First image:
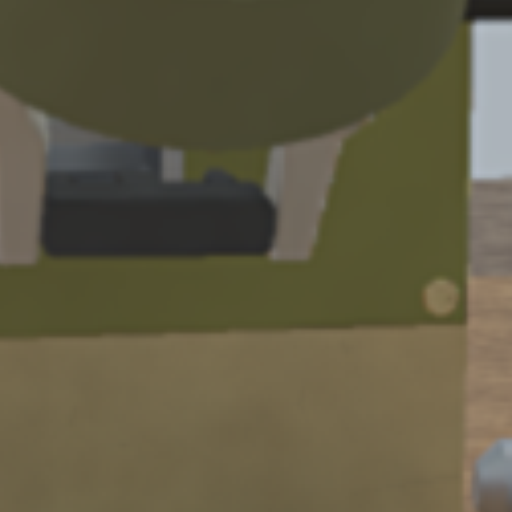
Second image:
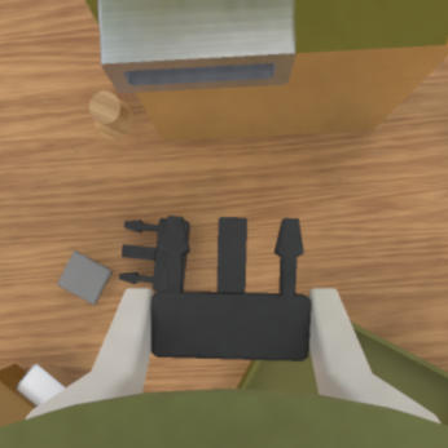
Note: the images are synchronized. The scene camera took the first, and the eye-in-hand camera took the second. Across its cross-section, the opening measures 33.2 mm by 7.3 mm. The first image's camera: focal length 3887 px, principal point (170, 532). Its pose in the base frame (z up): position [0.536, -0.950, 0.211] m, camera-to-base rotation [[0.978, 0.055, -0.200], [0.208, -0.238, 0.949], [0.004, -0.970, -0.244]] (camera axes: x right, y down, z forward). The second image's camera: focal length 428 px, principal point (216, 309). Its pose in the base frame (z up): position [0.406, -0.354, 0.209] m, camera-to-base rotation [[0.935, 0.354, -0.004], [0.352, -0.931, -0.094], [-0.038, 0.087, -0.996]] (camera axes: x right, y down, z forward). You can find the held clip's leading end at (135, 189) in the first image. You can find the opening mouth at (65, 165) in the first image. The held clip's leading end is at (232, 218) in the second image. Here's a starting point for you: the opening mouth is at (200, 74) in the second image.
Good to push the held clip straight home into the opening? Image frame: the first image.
Not yet. Tilt the held clip's rear end 3 deg right and 2 deg toward the top of the picture, pivoting on its leading end. Move the held clip 6.3 mm left and 0.8 mm toward the bottom of the picture. Then slide it straight in.
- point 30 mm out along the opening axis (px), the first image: (95, 193)
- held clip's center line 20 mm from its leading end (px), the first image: (150, 213)
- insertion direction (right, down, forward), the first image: [-0.18, -0.24, 0.95]
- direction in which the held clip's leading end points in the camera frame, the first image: [-0.13, -0.28, 0.95]
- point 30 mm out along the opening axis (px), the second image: (205, 211)
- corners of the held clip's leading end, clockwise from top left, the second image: (166, 215), (299, 218), (295, 220), (170, 218)
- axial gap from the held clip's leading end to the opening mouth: 31.9 mm
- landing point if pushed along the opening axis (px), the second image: (228, 71)
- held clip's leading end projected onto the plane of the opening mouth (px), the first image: (102, 159)
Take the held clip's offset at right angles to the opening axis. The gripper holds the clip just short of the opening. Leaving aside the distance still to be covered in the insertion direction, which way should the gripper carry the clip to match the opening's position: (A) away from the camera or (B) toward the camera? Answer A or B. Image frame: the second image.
A
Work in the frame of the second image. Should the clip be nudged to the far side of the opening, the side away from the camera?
Yes
